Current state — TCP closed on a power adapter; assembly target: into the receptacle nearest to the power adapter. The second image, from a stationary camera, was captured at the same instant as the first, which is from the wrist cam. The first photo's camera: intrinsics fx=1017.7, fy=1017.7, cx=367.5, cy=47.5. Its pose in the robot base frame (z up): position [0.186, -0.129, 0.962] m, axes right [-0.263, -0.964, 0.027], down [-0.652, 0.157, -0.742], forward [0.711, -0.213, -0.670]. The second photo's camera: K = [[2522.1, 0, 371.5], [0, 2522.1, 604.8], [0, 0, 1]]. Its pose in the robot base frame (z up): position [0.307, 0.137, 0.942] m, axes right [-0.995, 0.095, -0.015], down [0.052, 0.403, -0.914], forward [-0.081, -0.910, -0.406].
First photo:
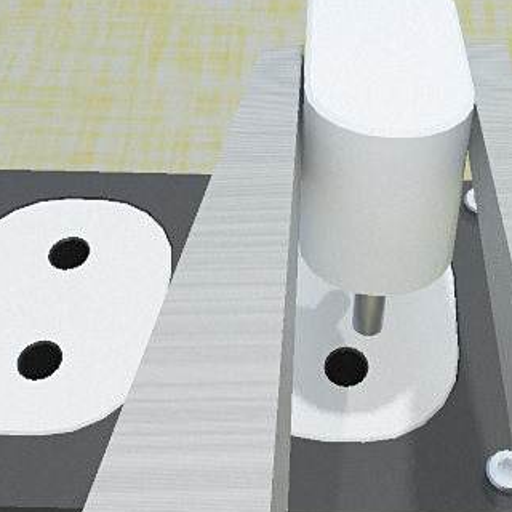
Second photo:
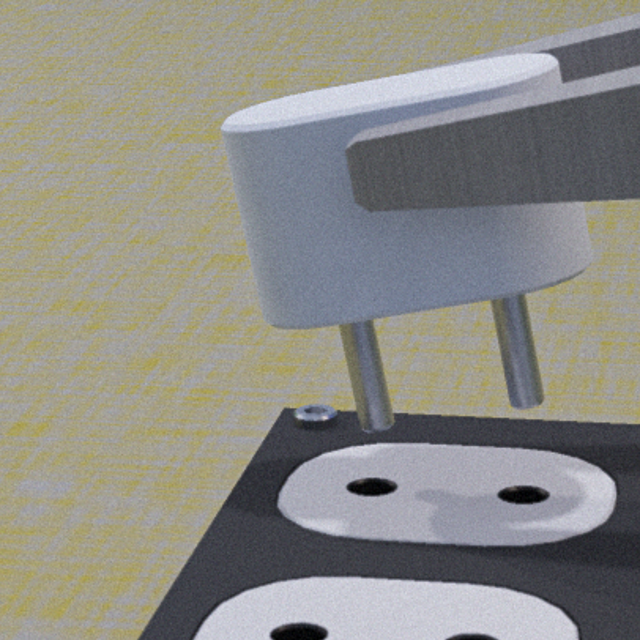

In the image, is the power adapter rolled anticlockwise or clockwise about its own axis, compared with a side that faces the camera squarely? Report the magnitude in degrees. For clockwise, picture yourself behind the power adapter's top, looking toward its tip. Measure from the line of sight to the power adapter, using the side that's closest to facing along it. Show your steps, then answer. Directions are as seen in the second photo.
Across its tip, its midline runs from (362, 430) to (544, 402)
Square to the camera, that would run from (361, 435) to (545, 398)
So it's rolled about 10° clockwise
Final answer: 10 degrees clockwise
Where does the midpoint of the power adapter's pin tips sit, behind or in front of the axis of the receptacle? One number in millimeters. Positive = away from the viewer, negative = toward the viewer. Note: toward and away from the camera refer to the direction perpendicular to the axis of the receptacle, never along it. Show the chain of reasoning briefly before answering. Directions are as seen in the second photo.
The second photo: tip at (452, 416), receptacle at (447, 490)
The first photo: tip at (365, 278), receptacle at (347, 310)
Let g be the gap along the axis, d the offset away from the second photo's camera, and s the offset to the right in the second photo
s ≈ 0.7 mm
In the second photo it looks 9.1 mm out along the axis: 0.93 g + 0.36 d = 9.1
In the first photo it looks 2.5 mm across the axis (right is positive): 0.99 d + 0.15 s = 2.5
Solving: g = 8.8 mm, d = 2.4 mm
Final answer: 2.4
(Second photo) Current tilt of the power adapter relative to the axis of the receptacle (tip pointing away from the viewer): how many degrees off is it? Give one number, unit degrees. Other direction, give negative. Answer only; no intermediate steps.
-4
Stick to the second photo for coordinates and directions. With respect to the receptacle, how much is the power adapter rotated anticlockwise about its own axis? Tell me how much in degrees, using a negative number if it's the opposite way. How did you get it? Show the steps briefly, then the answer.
Across its tip, its midline runs from (362, 430) to (544, 402)
Matched to the receptacle, that would run from (362, 429) to (544, 403)
So it's rolled about 2° anticlockwise
Final answer: 2
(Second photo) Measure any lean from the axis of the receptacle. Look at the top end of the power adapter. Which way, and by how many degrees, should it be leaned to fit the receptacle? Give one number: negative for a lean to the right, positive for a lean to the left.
-11°
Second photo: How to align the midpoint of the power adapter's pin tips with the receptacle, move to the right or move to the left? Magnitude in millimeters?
0.7 mm left
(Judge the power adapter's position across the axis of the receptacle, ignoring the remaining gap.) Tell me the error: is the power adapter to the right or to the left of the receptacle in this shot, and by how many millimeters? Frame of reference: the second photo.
To the right, 0.7 millimeters
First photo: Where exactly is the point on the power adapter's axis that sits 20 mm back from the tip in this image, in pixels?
(374, 170)
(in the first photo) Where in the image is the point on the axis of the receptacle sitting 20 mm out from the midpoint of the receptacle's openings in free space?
(349, 229)
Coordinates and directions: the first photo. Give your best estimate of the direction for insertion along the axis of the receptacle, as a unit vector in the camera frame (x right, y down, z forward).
[-0.03, 0.74, 0.67]
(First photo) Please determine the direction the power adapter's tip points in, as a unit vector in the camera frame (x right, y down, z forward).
[-0.07, 0.86, 0.51]
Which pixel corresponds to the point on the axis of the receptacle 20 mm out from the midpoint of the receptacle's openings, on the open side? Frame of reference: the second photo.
(447, 336)
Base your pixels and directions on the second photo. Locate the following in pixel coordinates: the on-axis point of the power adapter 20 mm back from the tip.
(421, 260)
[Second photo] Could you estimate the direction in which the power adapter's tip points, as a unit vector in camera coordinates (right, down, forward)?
[0.20, 0.92, 0.33]
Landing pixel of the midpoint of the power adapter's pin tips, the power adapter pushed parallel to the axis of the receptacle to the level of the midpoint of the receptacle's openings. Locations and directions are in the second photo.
(453, 483)
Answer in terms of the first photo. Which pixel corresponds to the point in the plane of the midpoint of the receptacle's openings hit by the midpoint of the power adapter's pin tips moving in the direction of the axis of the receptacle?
(363, 312)
